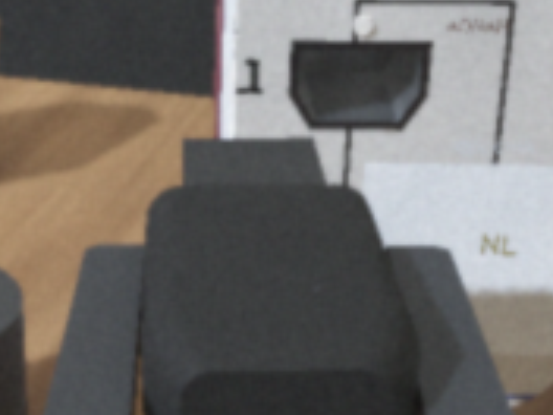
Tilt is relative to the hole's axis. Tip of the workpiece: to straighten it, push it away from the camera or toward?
Toward
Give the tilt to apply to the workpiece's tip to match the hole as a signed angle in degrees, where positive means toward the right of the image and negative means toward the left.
+2.2°
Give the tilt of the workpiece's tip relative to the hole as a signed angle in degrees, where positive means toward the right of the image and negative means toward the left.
-2.2°
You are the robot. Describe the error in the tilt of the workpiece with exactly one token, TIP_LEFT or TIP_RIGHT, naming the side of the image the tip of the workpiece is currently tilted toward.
TIP_LEFT
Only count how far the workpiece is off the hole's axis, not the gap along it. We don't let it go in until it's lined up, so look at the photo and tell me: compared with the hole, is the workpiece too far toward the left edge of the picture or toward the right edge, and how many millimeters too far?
Toward the left edge, 12.9 mm
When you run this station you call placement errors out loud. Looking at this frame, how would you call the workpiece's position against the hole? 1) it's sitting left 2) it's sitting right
1
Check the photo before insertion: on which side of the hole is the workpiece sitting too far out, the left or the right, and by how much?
The left, 12.9 mm
